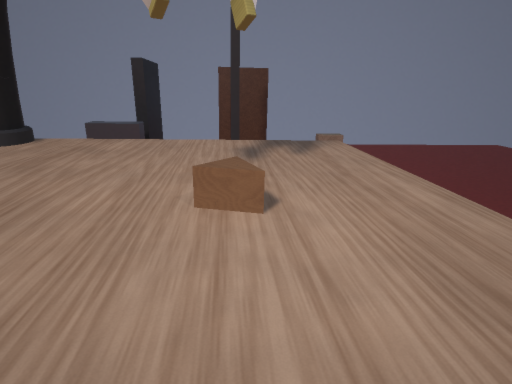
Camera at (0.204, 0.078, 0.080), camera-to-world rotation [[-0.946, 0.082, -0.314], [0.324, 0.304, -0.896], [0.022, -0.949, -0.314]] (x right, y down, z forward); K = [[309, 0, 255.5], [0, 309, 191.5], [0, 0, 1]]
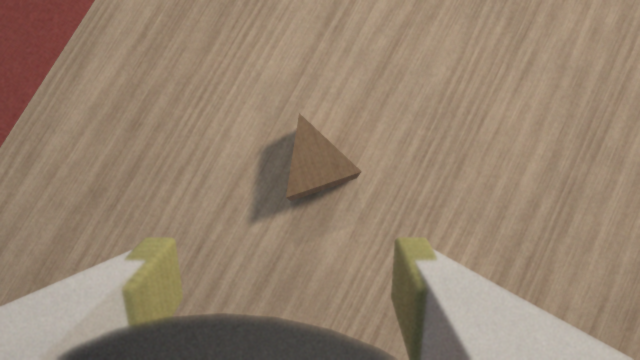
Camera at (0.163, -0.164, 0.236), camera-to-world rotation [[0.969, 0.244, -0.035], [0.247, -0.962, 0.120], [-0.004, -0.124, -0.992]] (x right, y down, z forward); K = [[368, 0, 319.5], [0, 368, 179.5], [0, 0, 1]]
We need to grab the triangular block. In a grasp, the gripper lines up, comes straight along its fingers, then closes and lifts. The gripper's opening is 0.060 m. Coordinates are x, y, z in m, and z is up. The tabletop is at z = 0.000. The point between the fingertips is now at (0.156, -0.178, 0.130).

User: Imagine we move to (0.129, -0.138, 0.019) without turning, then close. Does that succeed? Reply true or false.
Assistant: false
